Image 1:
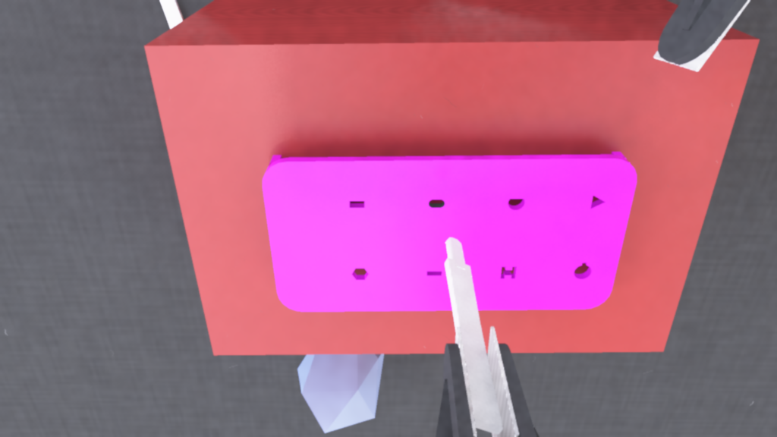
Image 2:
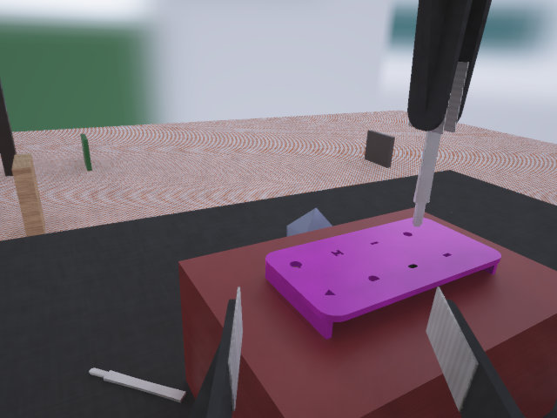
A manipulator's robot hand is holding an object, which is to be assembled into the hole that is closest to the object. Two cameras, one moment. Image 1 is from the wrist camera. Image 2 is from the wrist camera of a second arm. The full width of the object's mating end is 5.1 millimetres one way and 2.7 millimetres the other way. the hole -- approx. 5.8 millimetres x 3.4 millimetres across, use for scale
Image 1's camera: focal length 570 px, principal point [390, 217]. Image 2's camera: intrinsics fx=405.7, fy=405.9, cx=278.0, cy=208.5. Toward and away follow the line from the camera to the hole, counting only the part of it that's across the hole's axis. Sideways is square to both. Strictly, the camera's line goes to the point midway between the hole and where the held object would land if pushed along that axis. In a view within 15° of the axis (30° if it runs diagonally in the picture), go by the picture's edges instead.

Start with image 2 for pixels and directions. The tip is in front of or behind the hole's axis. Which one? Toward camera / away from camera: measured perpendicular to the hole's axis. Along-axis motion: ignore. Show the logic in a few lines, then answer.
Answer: Image 2: tip at [416, 226], hole at [412, 266]
Image 1: tip at [453, 240], hole at [436, 203]
Let g be the gap along the axis, d the offset away from image 2's camera, and s the offset to the right in image 2
s ≈ -1.8 mm
In image 2 it looks 20.4 mm out along the axis: 0.88 g + 0.47 d = 20.4
In image 1 it looks 3.4 mm across the axis (right is positive): -0.87 d - 0.49 s = 3.4
Solving: g = 24.7 mm, d = -2.9 mm
Answer: in front

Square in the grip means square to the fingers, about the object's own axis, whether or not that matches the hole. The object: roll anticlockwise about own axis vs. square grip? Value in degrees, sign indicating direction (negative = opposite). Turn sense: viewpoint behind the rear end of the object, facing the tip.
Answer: -24

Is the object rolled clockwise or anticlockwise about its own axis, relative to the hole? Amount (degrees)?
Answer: clockwise, 25 degrees

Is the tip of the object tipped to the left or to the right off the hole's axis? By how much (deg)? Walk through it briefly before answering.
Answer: Tip at [416, 226]
30 mm back along its center line: [426, 170]
If it were straight, that would be at [426, 170]
The difference has a component of 0.0 px to the left
At about 2.17 px/mm, that's 0.0 / 2.17 = 0.0 mm
Its rear end leans asin(0.0 / 30) = 0° that way
Answer: 0 degrees

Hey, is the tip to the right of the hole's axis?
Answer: no

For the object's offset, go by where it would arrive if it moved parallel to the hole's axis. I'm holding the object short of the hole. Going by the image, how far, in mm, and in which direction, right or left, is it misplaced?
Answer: 1.8 mm, left
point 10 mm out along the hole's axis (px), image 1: [438, 218]
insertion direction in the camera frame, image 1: [0.00, -0.50, 0.86]
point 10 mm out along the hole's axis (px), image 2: [415, 249]
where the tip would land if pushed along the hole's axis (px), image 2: [408, 267]
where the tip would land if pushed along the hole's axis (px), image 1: [446, 202]
